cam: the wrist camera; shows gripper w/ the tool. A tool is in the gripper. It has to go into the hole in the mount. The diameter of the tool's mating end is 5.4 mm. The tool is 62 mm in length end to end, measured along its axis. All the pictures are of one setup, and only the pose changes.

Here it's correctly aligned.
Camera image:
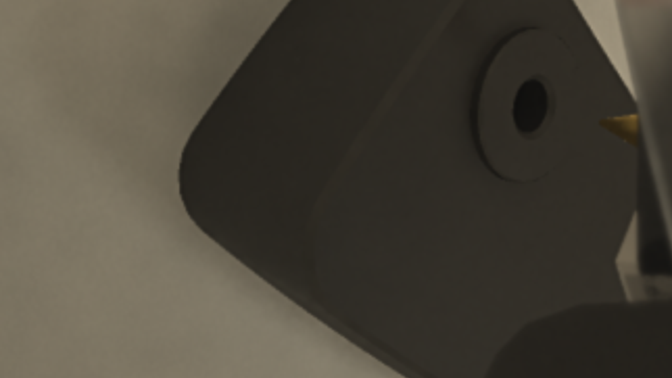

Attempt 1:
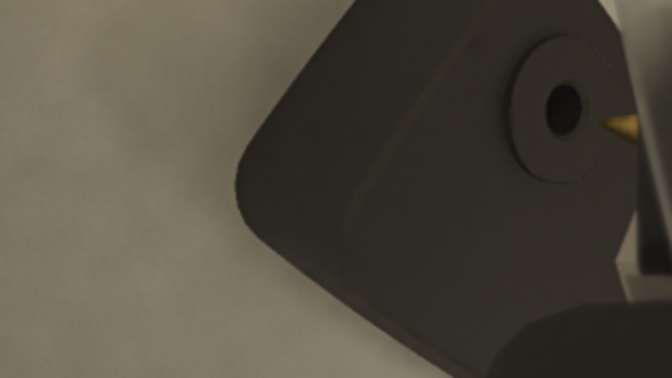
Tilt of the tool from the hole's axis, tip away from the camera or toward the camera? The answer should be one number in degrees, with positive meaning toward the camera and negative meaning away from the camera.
6.7

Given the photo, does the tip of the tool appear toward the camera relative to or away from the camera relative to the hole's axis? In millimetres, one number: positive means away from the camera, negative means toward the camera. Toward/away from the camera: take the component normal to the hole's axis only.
-5.5
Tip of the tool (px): [601, 122]
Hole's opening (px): [568, 110]
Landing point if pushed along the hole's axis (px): [539, 111]

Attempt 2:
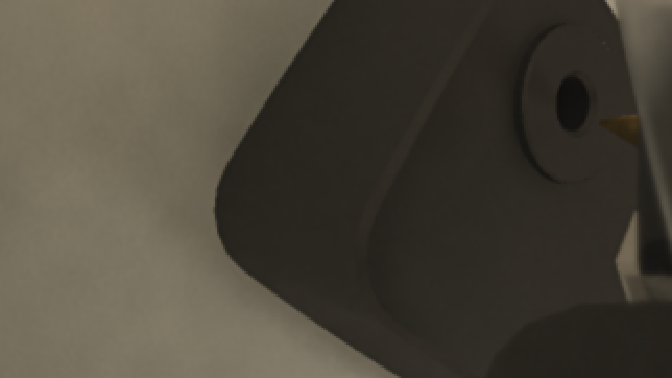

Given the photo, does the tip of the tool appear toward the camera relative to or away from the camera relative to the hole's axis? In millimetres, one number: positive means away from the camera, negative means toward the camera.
-1.2
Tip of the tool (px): [601, 122]
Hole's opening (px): [577, 104]
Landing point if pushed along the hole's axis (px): [571, 120]

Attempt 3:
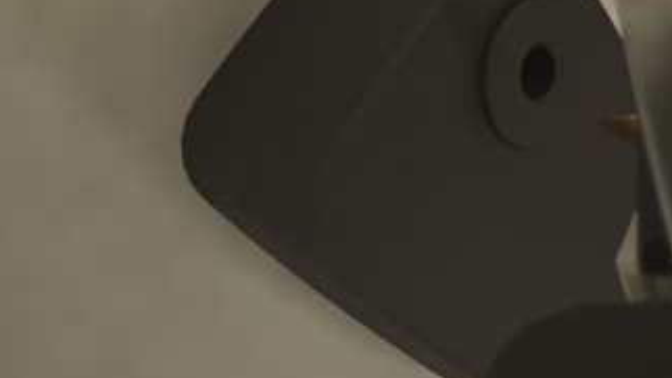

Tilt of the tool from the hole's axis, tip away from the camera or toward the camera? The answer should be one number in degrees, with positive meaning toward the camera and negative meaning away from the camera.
0.0
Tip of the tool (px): [601, 122]
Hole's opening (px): [542, 73]
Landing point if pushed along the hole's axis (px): [539, 108]

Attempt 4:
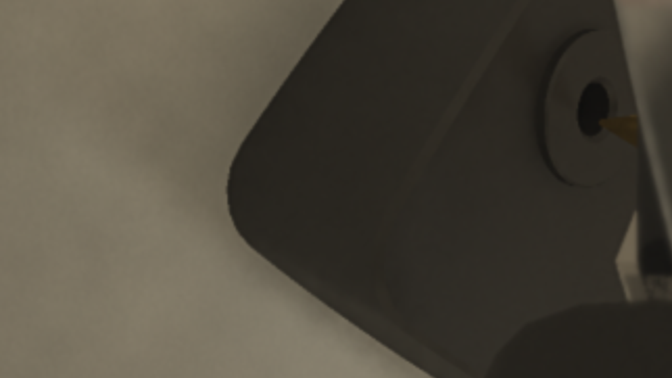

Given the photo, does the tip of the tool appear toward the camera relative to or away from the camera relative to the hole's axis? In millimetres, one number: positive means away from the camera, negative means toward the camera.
-3.1
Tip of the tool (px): [601, 122]
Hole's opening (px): [598, 110]
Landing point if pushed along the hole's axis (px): [582, 118]

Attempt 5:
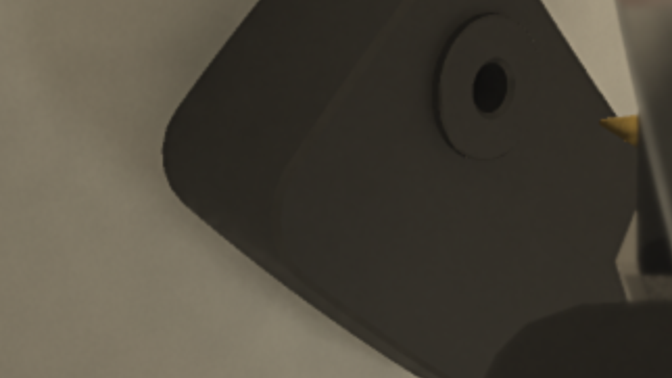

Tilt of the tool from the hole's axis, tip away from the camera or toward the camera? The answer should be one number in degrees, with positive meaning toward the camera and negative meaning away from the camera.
0.0

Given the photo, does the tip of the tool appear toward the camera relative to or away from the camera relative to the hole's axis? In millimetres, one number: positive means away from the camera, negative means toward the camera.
-1.5
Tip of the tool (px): [601, 122]
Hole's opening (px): [494, 88]
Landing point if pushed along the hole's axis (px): [485, 95]
